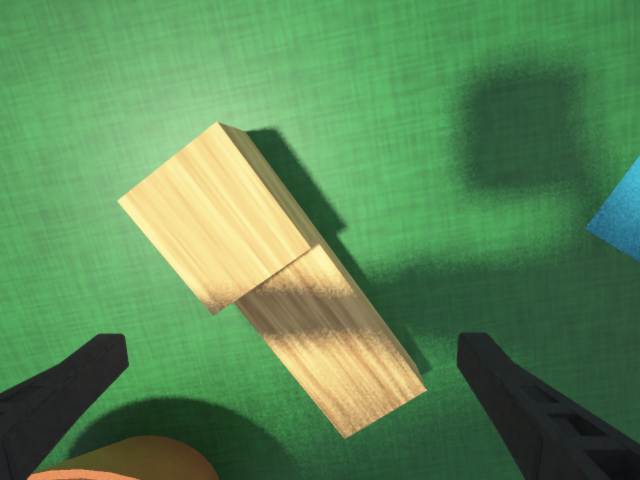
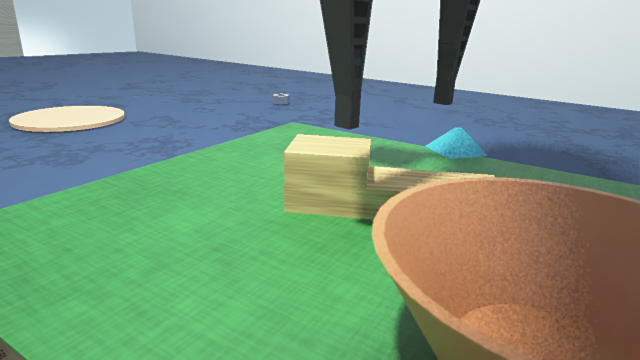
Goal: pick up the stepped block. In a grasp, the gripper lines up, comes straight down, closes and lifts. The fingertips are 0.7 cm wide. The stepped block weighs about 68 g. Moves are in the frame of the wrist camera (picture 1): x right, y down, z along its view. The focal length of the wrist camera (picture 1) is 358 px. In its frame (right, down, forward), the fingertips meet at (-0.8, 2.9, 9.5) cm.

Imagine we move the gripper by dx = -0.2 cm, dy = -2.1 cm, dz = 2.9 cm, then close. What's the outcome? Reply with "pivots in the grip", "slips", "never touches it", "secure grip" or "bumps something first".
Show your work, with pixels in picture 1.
Open fingertips: (166, 264) and (416, 262)
Their height above the table: 2.2 cm
Way in: clear.
The fingers overlap it by 1.3 cm from their tips.
They meet a corner or a slope.
That's too steep for friction to hold.
Answer: slips
